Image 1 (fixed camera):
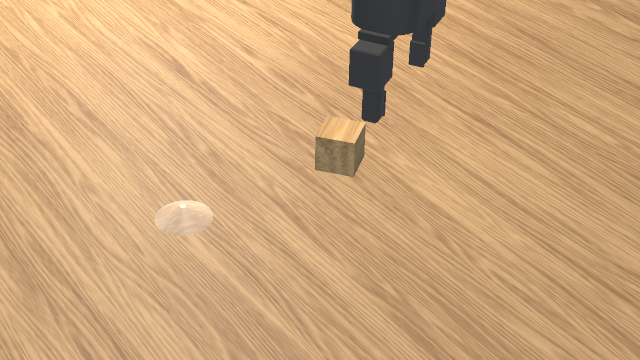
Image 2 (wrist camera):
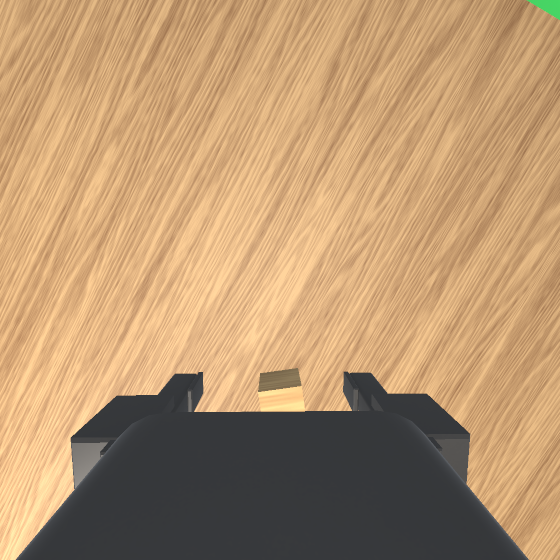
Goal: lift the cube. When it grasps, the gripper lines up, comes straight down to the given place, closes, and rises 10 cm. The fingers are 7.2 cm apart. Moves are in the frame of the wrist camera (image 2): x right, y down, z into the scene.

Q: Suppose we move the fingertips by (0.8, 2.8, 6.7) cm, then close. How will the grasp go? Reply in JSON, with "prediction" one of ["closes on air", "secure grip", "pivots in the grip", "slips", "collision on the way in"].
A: {"prediction": "secure grip"}
